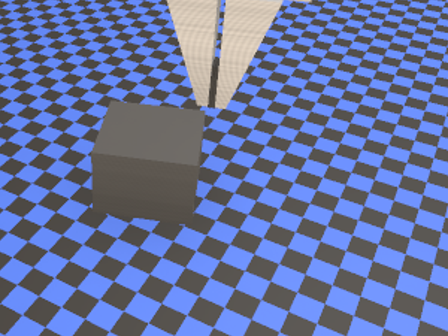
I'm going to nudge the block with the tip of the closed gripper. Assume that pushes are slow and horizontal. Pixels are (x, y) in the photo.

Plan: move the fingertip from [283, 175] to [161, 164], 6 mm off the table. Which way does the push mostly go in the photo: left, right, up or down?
left

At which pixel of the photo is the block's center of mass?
[149, 160]

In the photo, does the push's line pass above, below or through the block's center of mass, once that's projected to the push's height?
Above it

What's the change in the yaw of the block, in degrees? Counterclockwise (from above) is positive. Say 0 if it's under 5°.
33
